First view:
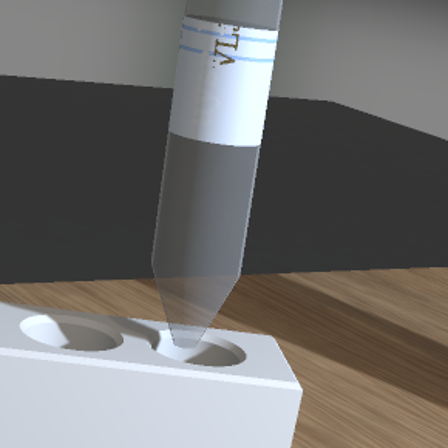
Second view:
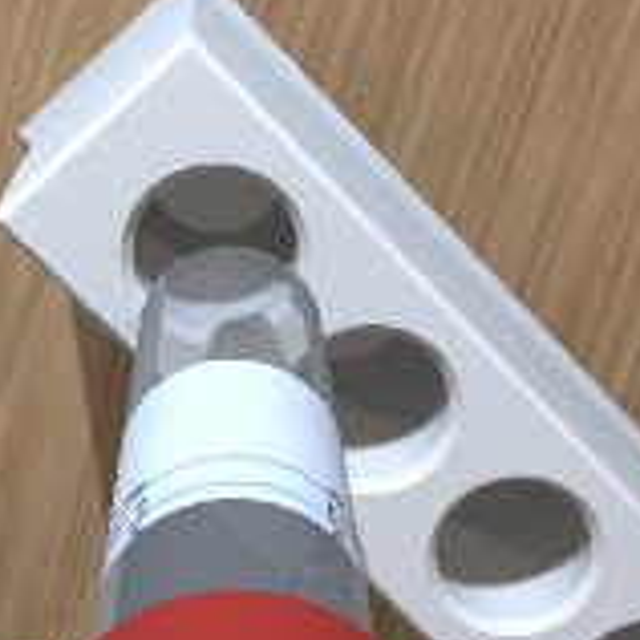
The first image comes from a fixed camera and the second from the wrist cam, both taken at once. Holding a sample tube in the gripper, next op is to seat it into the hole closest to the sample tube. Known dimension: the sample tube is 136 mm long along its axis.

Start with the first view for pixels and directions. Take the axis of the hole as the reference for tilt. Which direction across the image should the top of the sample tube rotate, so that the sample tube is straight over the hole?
Right
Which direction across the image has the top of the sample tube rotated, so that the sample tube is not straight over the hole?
Left
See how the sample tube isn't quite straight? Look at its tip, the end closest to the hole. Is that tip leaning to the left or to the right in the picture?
Right
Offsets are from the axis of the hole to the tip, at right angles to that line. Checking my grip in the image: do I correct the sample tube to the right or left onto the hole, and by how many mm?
Right, 3.9 mm
